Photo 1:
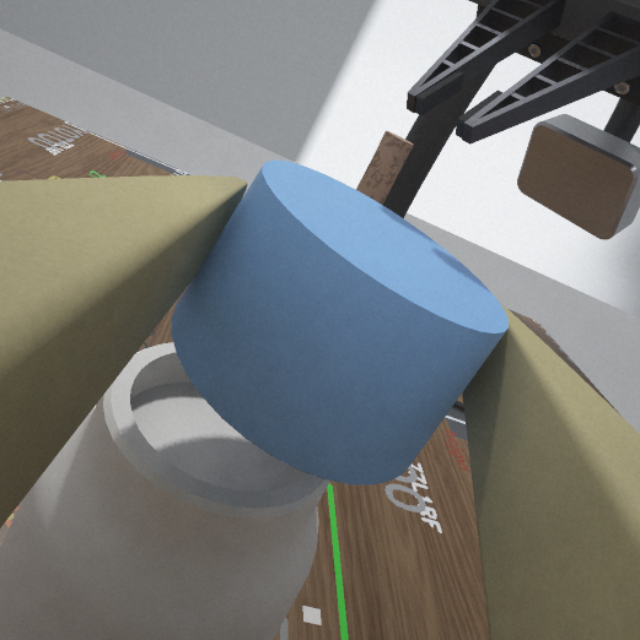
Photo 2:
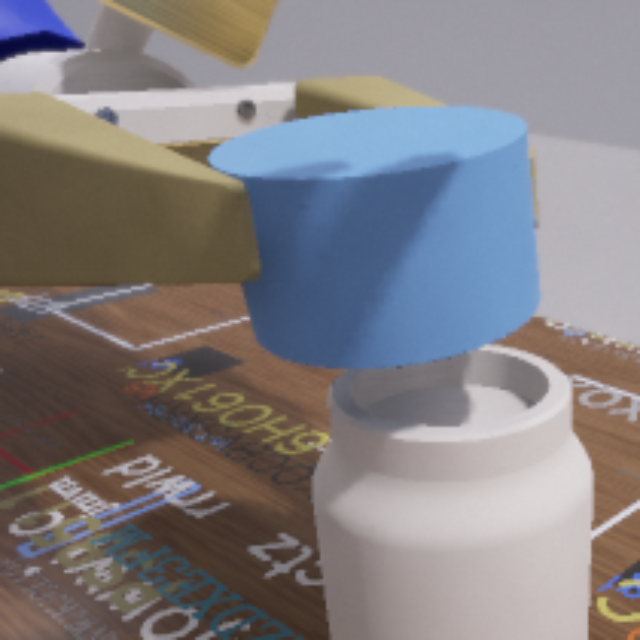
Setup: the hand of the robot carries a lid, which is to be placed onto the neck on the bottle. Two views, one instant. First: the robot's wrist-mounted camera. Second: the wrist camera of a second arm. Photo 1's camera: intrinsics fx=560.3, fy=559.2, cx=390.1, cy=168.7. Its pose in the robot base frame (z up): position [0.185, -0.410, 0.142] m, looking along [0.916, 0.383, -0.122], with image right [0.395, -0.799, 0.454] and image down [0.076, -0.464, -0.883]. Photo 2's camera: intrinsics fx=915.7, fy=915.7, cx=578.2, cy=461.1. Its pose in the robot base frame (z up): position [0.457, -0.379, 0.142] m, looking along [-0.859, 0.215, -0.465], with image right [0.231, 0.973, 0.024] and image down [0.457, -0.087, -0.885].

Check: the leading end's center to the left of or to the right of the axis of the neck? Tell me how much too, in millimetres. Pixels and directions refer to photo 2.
9 mm left
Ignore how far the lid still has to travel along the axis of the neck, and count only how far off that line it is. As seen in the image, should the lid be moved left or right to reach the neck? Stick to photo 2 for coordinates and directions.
Right
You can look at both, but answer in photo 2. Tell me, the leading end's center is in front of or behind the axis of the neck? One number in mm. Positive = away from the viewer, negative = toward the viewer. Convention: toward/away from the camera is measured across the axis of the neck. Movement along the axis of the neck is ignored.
-2
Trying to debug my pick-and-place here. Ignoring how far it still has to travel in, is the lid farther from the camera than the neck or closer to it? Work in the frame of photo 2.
Closer
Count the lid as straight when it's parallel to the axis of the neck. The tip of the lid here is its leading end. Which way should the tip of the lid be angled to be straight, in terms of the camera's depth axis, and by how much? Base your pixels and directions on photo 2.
Toward the camera, 3°
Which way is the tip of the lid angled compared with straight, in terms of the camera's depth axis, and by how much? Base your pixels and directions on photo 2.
Away from the camera, 3°
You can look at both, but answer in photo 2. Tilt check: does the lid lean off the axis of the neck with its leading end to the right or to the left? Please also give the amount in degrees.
5° right
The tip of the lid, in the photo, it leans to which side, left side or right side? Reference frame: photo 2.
right
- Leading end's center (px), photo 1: (301, 369)
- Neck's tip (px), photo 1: (230, 411)
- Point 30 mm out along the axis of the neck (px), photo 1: (293, 288)
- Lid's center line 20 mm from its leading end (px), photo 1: (355, 288)
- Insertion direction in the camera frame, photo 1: [-0.45, 0.88, 0.12]
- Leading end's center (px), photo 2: (400, 307)
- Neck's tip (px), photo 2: (450, 383)
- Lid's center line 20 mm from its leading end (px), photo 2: (382, 204)
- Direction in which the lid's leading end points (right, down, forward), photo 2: [0.06, 0.85, 0.52]
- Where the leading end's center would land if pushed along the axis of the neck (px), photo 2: (405, 388)
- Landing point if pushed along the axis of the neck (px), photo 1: (264, 439)
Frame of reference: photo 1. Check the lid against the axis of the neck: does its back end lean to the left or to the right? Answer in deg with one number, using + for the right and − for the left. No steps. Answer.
6
